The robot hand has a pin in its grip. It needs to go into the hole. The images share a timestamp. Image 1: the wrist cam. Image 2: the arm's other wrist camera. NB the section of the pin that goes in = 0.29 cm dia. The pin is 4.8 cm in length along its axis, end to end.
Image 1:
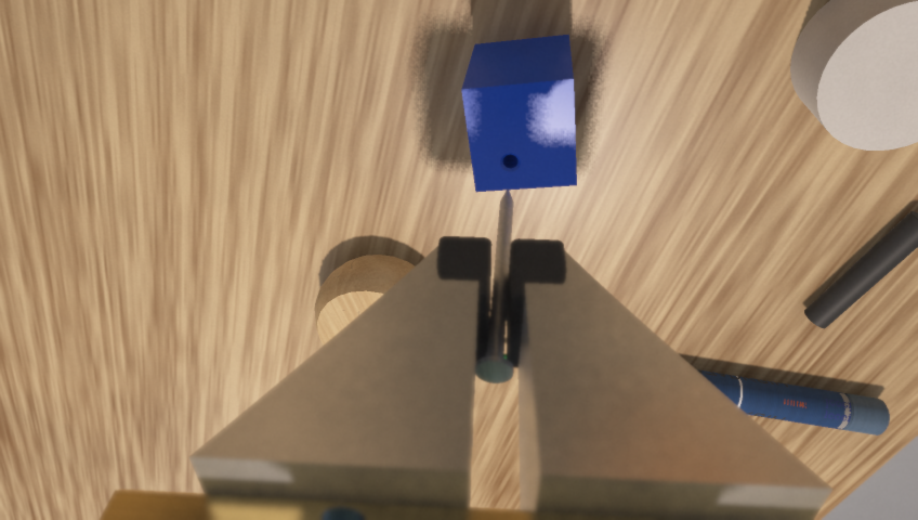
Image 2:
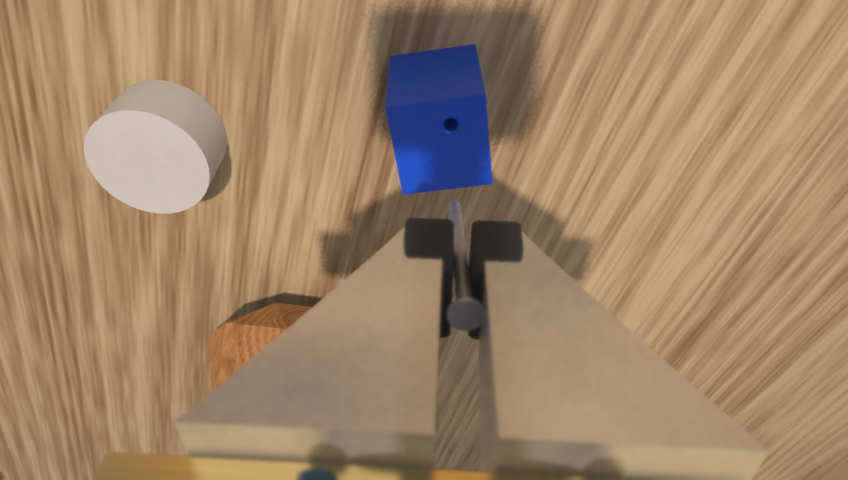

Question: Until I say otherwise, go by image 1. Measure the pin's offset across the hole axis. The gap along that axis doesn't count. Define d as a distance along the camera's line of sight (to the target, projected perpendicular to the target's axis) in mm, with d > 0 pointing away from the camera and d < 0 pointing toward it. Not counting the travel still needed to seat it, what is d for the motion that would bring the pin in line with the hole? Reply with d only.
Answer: 6.2

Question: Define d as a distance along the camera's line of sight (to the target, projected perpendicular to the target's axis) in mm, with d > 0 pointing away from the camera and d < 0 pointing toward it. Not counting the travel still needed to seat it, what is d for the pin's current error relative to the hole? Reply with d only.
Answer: -6.2

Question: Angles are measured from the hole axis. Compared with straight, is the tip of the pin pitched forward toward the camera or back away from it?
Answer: The tip is pitched forward toward the camera.

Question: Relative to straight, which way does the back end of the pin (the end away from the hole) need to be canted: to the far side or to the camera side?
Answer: Camera side
